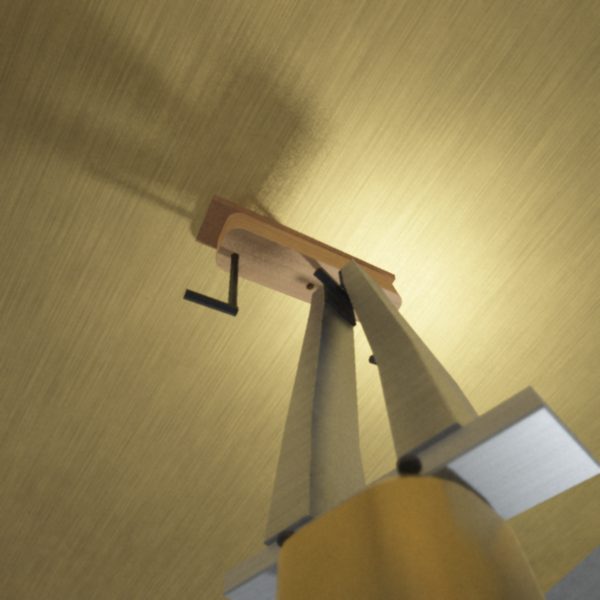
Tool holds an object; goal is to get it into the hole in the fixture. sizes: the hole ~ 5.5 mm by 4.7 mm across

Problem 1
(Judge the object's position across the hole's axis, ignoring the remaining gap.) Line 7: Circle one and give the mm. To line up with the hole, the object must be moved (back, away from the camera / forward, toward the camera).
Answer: Back, away from the camera, 10 mm
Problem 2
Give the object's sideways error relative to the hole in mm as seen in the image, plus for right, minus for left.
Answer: +9 mm
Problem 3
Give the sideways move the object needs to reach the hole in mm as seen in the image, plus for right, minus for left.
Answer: -9 mm
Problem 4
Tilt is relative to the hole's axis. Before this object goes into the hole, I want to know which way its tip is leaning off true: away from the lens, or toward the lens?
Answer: Away from the lens
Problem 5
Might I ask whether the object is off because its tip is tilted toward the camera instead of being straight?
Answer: No
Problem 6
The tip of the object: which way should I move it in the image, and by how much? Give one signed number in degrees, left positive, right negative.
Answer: -7.0°
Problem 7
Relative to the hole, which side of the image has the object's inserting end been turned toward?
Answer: Left
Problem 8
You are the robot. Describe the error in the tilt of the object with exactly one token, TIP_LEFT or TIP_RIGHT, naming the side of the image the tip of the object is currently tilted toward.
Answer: TIP_LEFT
